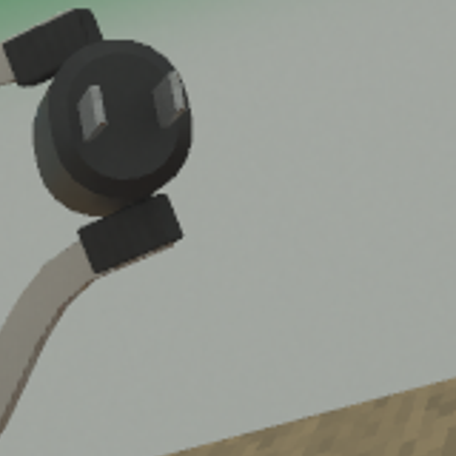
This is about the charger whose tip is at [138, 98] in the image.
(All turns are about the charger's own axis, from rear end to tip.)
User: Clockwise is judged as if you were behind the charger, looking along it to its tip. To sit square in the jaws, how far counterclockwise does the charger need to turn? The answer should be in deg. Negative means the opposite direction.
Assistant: -11

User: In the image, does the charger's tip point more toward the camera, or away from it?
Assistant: toward

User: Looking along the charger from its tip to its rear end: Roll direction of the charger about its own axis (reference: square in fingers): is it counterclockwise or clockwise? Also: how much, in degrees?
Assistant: clockwise, 11°

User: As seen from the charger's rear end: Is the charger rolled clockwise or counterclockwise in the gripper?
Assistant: counterclockwise
